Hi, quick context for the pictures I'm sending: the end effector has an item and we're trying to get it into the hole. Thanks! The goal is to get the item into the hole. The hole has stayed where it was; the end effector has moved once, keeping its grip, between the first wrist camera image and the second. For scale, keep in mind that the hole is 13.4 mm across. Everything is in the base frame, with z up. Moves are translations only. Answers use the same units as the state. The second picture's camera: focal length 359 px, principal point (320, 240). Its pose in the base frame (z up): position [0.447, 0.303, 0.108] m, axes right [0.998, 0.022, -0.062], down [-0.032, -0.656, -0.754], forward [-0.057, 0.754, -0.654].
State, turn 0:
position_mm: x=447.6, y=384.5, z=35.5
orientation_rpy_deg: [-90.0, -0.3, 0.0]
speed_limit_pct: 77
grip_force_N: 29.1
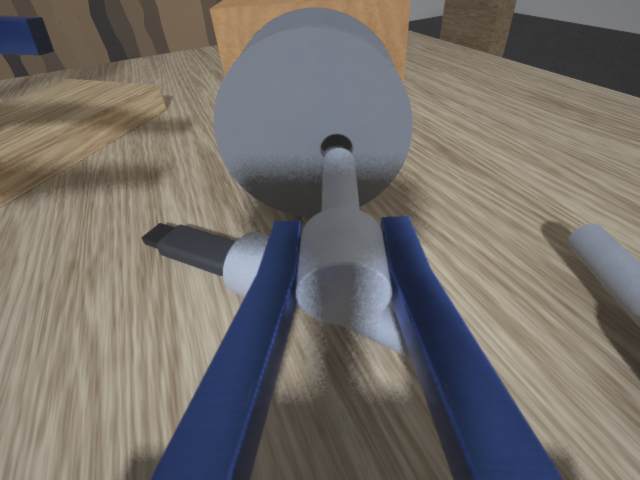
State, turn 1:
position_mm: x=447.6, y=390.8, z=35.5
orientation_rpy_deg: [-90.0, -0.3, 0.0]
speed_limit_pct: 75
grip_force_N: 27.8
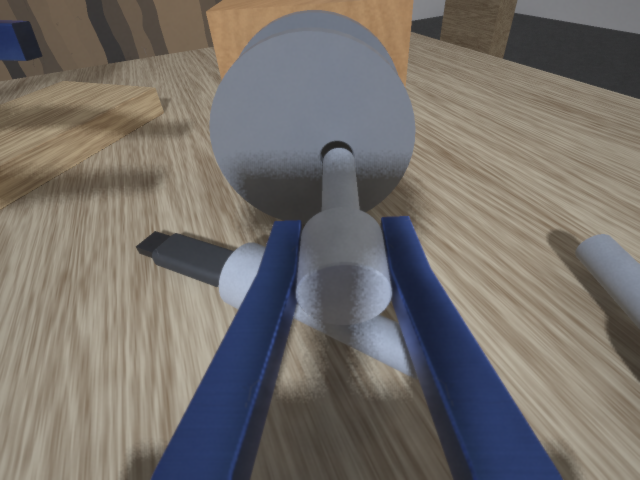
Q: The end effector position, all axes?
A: x=447.6, y=390.8, z=35.5

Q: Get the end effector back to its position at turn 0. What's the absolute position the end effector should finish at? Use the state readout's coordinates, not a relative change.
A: x=447.6, y=384.5, z=35.5

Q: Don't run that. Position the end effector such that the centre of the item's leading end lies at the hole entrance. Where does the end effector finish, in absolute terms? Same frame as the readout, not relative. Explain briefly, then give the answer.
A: Now at x=447.6, y=390.8, z=35.5
Move by x=-0.8, y=2.4, z=1.3
x: 447.6 - 0.8 = 446.8
y: 390.8 + 2.4 = 393.2
z: 35.5 + 1.3 = 36.8
Final answer: x=446.8, y=393.2, z=36.8

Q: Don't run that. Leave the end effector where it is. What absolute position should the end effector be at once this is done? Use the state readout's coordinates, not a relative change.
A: x=447.6, y=390.8, z=35.5
